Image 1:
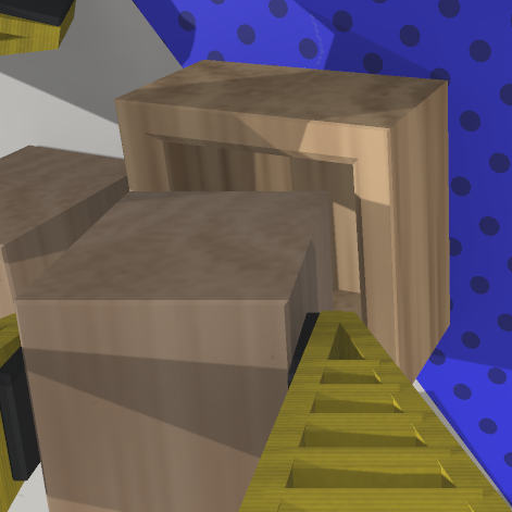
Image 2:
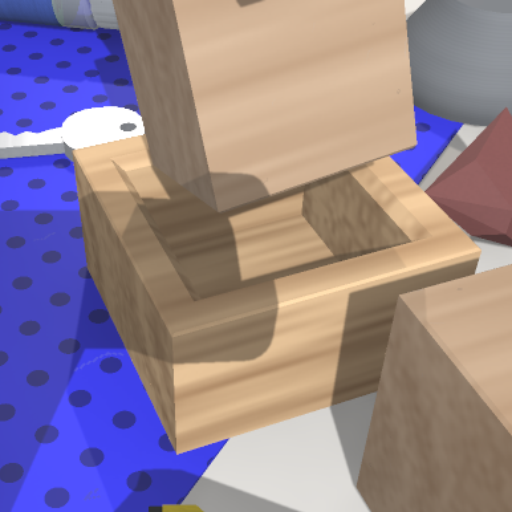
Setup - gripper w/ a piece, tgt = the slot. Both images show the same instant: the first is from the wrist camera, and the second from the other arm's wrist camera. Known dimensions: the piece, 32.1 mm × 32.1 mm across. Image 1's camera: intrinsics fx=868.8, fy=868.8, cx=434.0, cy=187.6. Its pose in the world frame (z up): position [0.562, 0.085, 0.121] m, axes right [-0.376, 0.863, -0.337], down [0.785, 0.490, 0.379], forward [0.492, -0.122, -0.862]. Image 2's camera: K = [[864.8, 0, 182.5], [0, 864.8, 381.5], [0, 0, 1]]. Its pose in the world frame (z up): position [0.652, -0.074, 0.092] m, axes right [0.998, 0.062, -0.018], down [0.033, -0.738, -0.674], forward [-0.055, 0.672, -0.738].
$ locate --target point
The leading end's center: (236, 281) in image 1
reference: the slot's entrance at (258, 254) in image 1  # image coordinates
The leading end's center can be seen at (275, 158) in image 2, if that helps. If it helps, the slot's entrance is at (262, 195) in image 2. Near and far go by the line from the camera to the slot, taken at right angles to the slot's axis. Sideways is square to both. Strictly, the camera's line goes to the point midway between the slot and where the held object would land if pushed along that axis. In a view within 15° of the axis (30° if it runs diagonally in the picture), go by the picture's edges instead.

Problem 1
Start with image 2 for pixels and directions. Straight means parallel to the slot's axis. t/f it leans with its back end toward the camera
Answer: false
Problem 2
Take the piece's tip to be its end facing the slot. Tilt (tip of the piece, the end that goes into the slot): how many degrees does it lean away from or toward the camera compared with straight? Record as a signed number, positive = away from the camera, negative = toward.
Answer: -15°
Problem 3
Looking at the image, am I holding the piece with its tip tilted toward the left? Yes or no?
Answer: No
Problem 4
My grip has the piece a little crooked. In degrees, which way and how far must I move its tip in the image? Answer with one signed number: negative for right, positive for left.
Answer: 13°
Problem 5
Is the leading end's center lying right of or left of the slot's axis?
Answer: Right
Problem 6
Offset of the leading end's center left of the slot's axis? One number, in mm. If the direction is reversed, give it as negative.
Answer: -1.7
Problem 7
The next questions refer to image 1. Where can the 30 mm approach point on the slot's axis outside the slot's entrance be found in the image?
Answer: (150, 347)
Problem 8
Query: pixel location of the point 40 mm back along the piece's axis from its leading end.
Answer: (166, 415)
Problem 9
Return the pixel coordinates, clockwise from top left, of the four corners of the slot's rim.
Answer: (155, 145), (347, 169), (359, 361), (182, 325)
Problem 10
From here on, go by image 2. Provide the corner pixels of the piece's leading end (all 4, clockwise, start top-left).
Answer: (157, 167), (318, 114), (412, 147), (220, 213)
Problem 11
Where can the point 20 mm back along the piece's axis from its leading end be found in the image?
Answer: (252, 28)
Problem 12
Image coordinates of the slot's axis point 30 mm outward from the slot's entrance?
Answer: (272, 16)
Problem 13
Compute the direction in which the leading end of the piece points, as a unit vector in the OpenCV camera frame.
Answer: [0.22, 0.84, 0.50]
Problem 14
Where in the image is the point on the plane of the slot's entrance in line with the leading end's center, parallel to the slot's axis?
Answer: (272, 193)
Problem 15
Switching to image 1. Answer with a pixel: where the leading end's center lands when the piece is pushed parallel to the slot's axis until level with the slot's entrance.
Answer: (257, 262)
